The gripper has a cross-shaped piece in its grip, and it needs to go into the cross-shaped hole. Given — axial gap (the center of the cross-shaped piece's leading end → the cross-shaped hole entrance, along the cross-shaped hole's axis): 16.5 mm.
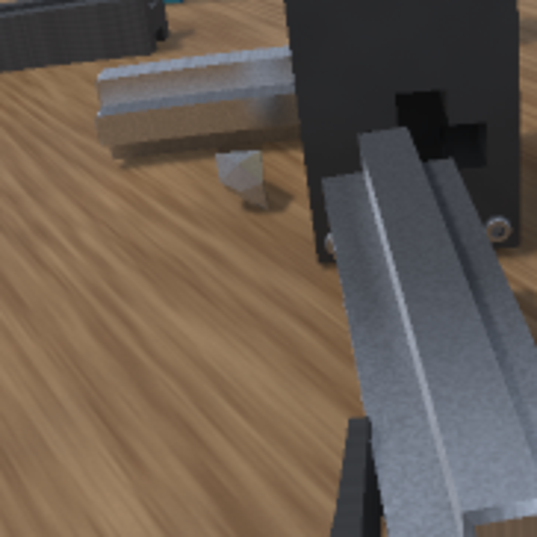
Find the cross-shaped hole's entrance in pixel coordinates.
[424, 149]
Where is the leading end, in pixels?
[388, 186]
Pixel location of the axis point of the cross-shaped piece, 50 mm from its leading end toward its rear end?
[431, 325]
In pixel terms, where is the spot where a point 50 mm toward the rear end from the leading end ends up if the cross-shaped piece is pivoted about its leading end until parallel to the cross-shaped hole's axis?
[406, 327]
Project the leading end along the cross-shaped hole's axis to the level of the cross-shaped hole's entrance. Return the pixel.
[384, 152]
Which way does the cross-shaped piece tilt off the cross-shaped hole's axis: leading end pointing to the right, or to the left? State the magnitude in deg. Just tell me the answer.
Left, 5 degrees
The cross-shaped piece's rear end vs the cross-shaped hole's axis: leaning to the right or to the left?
Right
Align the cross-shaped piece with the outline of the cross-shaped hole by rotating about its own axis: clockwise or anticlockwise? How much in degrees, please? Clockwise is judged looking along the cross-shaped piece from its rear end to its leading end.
Clockwise, 2 degrees
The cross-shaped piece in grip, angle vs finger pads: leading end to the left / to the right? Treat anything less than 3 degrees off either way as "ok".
Left
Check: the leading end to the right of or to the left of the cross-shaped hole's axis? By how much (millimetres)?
Left, 8.4 mm
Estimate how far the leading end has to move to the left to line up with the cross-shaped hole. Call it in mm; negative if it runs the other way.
-8.4
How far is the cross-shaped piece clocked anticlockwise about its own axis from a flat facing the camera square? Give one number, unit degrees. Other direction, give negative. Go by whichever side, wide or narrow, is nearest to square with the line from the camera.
-9
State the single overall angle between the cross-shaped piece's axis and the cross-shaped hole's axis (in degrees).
5 degrees
